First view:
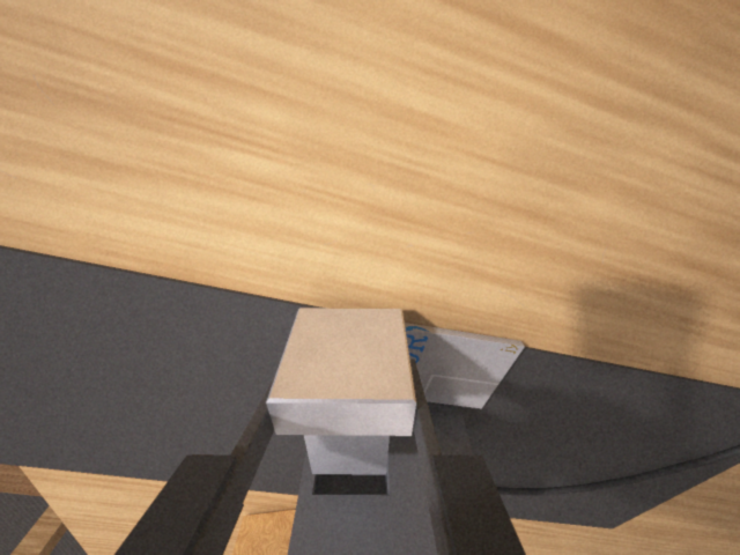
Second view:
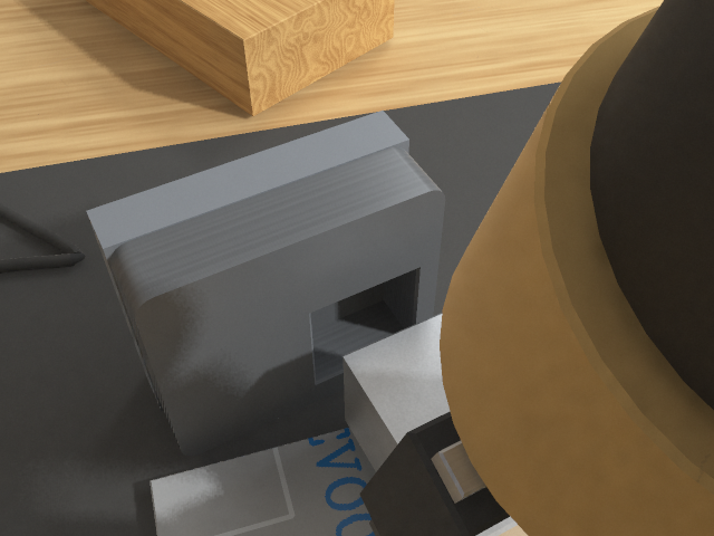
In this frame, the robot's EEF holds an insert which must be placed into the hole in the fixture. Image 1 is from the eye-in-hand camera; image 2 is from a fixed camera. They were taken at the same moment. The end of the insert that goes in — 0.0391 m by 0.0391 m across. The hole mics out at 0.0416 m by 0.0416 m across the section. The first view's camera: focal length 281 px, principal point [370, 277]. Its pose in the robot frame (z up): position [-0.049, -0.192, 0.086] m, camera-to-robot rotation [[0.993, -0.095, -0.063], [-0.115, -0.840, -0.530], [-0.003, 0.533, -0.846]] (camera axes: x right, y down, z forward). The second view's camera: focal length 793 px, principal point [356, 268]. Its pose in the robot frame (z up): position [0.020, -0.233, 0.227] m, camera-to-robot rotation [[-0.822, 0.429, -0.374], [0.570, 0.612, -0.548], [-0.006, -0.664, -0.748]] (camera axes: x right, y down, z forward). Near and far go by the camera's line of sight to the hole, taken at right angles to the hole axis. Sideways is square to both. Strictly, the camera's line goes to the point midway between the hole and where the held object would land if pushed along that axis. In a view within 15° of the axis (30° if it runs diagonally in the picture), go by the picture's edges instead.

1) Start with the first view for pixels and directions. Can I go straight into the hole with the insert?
Yes. It's lined up and straight, so guide it straight in.
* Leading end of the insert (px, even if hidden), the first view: [351, 437]
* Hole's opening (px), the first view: [352, 453]
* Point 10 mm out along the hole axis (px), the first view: [352, 445]
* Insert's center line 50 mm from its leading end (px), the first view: [348, 383]
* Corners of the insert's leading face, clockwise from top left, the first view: [324, 408], [381, 409], [383, 473], [315, 472]
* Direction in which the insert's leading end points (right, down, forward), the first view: [-0.01, 0.85, 0.53]
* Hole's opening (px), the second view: [366, 328]
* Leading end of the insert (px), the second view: [392, 365]
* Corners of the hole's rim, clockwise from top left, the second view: [311, 314], [417, 269], [412, 340], [317, 382]
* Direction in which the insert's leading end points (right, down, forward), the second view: [-0.47, -0.66, 0.59]
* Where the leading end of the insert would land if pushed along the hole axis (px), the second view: [366, 327]
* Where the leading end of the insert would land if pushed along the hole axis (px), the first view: [352, 454]
